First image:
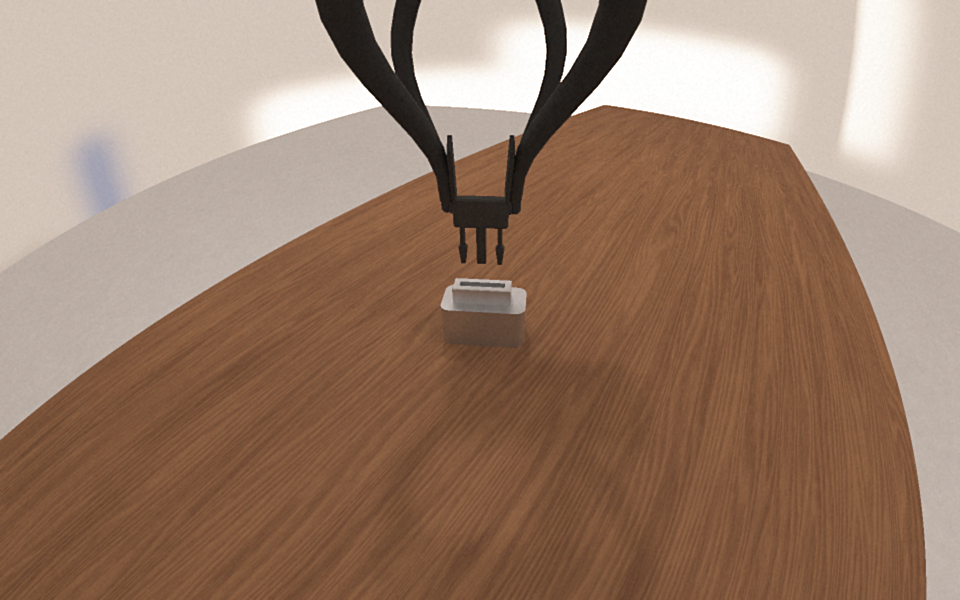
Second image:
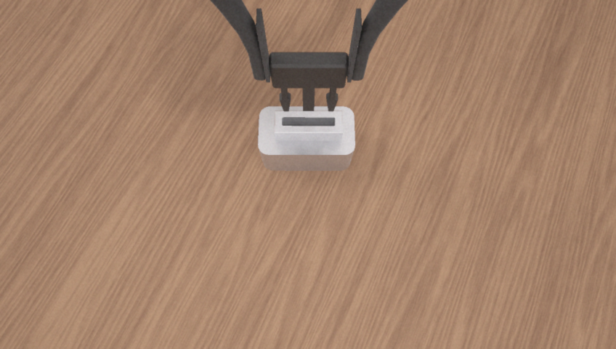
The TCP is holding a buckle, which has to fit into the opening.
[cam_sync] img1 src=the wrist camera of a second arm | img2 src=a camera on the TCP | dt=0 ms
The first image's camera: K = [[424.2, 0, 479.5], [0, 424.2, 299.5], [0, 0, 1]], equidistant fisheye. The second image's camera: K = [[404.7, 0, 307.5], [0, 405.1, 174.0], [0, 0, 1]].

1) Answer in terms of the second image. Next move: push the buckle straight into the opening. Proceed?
Yes. It's lined up and straight, so push it straight in.
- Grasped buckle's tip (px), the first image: (481, 262)
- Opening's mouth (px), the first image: (482, 284)
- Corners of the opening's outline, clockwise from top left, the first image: (460, 281), (505, 283), (504, 287), (459, 285)
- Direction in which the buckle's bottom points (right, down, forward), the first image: [0.02, 0.82, 0.57]
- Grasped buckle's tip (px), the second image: (308, 107)
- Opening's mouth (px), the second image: (308, 121)
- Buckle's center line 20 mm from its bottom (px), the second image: (308, 86)
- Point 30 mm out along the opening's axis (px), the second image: (308, 92)
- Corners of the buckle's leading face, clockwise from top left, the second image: (283, 103), (333, 103), (333, 111), (283, 111)
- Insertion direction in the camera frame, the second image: [0.00, 0.31, 0.95]
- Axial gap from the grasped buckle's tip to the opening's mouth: 15.4 mm
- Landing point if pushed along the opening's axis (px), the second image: (308, 121)
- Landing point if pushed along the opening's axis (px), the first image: (482, 284)
